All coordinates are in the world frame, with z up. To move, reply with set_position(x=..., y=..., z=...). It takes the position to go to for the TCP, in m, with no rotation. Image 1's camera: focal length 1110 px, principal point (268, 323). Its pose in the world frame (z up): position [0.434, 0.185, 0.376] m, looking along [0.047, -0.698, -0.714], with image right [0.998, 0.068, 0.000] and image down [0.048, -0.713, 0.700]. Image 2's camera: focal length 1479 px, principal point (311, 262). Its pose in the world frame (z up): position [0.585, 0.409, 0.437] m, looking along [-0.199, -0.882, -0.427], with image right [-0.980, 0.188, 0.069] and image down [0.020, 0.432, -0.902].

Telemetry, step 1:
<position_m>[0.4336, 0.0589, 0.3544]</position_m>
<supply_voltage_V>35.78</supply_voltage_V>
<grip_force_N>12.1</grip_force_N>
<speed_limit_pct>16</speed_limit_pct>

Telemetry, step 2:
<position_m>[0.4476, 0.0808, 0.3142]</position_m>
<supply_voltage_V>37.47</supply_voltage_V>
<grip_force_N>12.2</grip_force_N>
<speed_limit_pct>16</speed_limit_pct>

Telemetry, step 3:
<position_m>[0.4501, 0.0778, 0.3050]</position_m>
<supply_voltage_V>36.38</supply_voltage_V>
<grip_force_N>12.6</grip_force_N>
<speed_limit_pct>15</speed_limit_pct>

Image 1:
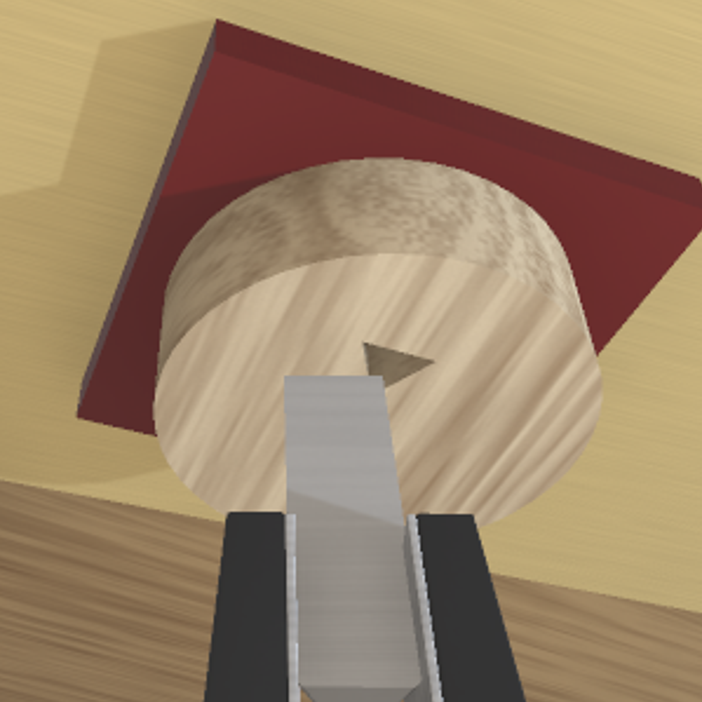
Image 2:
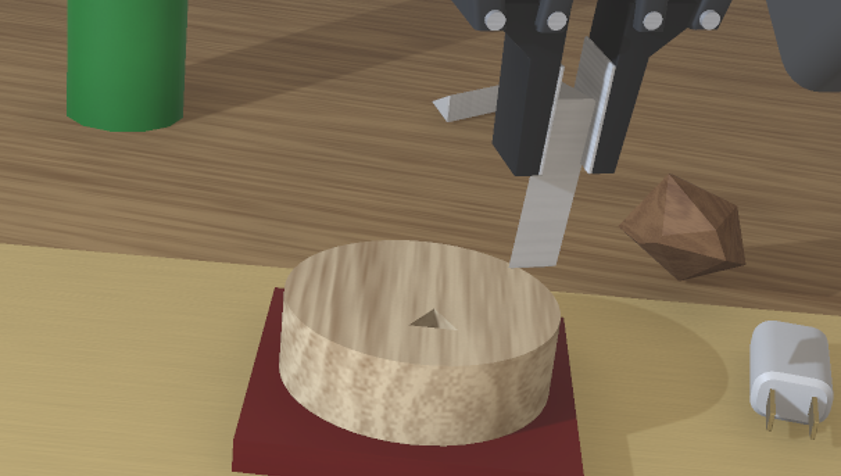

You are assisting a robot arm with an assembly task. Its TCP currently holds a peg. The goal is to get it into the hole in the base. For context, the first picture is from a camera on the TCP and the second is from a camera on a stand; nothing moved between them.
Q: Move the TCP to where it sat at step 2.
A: set_position(x=0.4476, y=0.0808, z=0.3142)
